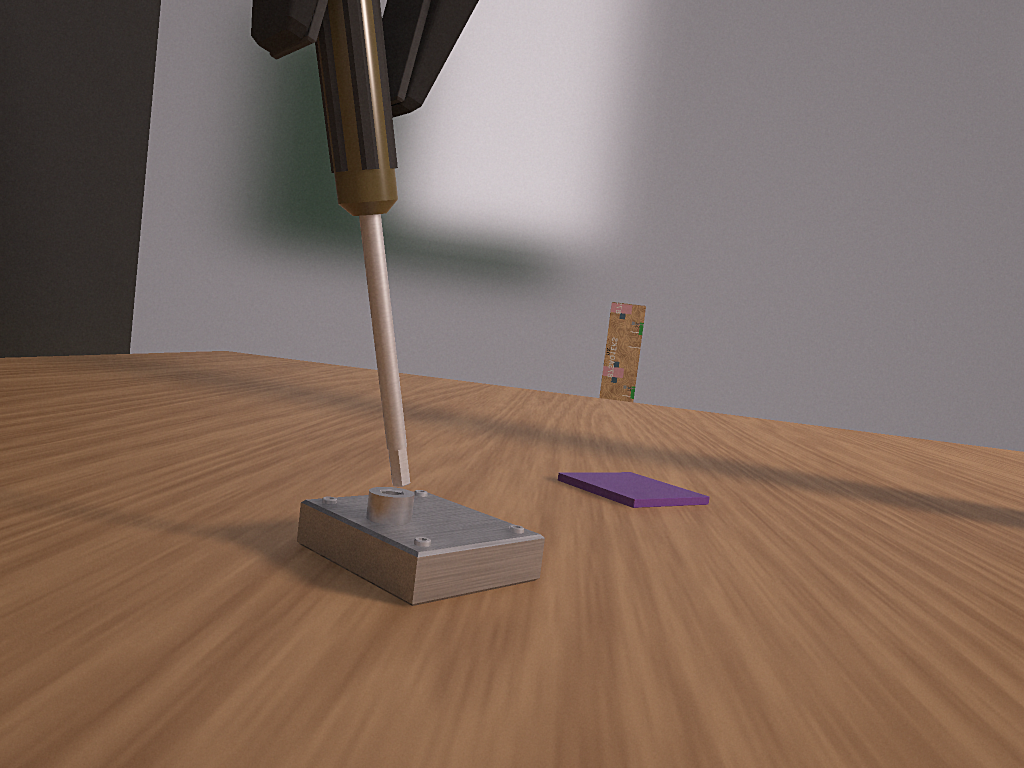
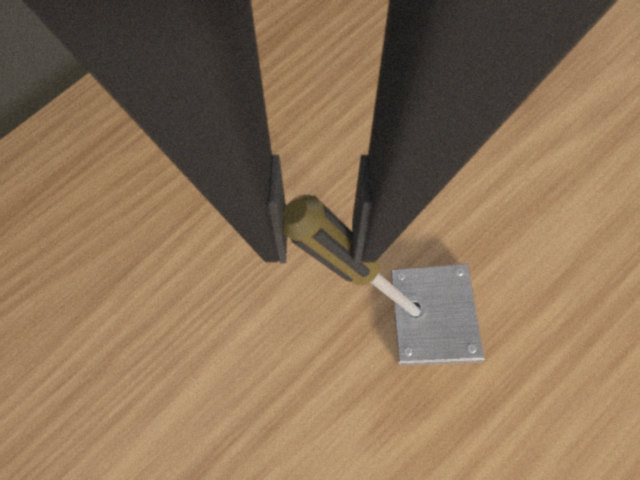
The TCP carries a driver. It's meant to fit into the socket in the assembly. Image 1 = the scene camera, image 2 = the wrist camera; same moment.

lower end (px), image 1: [401, 483]
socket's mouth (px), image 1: [391, 492]
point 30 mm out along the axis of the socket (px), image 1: [404, 378]
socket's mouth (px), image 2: [415, 306]
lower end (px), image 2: [415, 311]
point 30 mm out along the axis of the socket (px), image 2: [414, 289]
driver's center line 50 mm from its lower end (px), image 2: [381, 283]
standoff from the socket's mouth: 3.0 mm
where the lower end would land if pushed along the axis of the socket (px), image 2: [415, 313]
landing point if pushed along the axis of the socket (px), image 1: [400, 495]
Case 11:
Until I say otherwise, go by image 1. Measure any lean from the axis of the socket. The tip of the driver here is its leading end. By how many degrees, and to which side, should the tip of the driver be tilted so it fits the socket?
12° to the left
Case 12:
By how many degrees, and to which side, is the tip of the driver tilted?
12° to the right
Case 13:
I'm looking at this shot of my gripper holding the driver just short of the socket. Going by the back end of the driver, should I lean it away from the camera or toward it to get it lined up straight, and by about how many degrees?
Away from the camera, 10°
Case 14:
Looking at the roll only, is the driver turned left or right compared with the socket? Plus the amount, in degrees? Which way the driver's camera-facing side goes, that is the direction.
0°
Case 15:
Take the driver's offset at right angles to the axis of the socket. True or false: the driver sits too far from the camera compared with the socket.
False
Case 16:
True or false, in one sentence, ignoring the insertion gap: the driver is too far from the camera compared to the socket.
False, it is not too far from the camera.
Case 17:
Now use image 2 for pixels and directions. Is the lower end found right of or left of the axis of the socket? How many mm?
right, 0.2 mm
